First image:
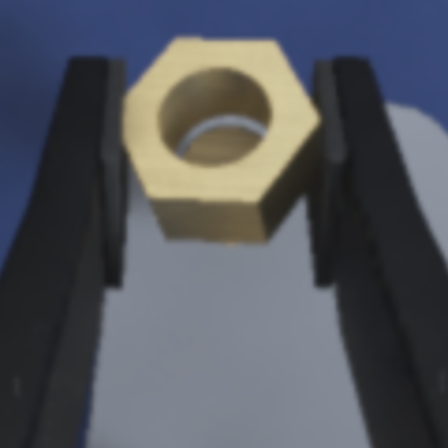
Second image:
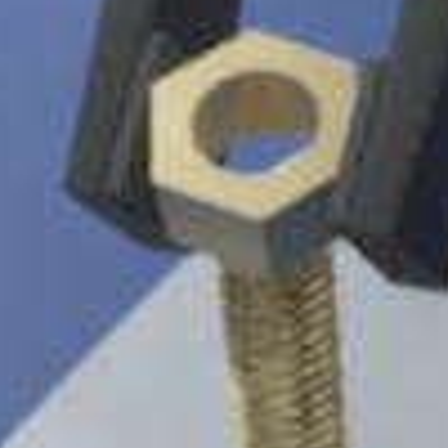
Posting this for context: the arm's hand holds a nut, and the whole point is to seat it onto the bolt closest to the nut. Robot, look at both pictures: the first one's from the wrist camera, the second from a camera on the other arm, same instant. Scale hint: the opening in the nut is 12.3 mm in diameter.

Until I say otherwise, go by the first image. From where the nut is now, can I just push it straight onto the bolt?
No. Swing the nut's tail end 7° right and 21° toward the bottom of the picture, pivoting on its bottom. Then push it straight on.
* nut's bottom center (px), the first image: [226, 163]
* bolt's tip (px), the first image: [227, 172]
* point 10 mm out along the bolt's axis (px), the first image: [226, 160]
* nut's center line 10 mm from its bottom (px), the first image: [214, 117]
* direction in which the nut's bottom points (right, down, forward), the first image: [0.11, 0.63, 0.77]
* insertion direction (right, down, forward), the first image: [0.00, 0.31, 0.95]
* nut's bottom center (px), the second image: [268, 184]
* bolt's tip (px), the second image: [273, 240]
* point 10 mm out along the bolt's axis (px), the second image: [265, 154]
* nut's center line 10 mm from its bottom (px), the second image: [255, 122]
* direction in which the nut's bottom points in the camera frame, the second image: [0.07, 0.64, 0.76]
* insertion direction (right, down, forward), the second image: [0.04, 0.88, 0.47]
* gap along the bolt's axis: 7 mm
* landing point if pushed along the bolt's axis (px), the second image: [273, 240]
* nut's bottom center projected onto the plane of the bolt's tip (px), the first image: [227, 171]
